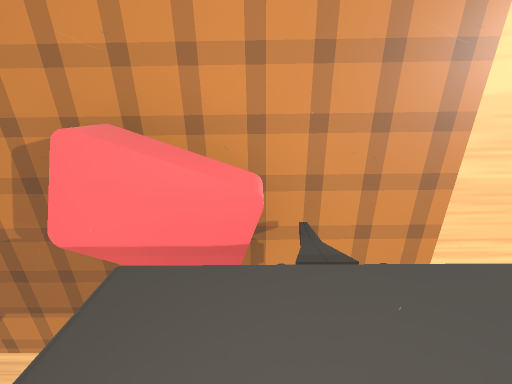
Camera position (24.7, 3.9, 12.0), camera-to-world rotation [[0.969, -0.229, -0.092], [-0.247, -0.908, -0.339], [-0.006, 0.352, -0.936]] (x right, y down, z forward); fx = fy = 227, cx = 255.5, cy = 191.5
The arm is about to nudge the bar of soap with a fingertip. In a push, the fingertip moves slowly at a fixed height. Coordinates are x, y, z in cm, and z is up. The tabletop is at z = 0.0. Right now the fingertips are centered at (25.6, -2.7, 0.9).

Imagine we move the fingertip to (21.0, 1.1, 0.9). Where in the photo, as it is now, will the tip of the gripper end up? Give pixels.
(202, 181)

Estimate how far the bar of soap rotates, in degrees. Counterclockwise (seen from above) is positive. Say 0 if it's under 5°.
20

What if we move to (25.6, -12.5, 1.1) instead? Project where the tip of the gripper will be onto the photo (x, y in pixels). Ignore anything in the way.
(328, 349)

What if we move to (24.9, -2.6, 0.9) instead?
(289, 227)

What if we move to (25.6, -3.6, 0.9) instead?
(305, 239)

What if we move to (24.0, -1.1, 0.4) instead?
(266, 203)

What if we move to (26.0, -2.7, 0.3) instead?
(306, 219)
